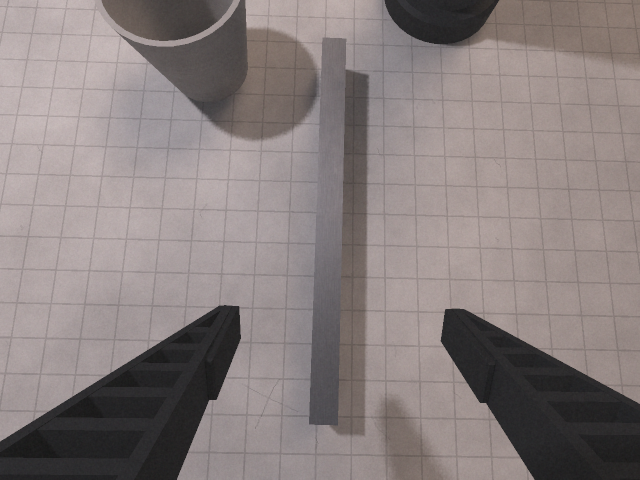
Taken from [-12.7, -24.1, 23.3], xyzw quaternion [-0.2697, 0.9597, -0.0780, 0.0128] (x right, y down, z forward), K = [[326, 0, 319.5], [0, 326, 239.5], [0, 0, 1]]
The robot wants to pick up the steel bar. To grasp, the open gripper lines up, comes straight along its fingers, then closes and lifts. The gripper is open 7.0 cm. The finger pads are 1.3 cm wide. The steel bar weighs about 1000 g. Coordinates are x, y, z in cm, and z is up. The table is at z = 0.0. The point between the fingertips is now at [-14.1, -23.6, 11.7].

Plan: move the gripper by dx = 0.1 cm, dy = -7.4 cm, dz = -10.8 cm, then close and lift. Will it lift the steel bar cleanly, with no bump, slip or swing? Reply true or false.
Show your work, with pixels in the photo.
Open fingertips: [331, 215] and [430, 217]
Their height above the table: 0.9 cm
Way in: a finger hits the steel bar at [329, 233].
Answer: false

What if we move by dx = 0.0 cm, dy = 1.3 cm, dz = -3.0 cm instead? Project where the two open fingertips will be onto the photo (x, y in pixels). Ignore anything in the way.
[239, 342] and [401, 344]
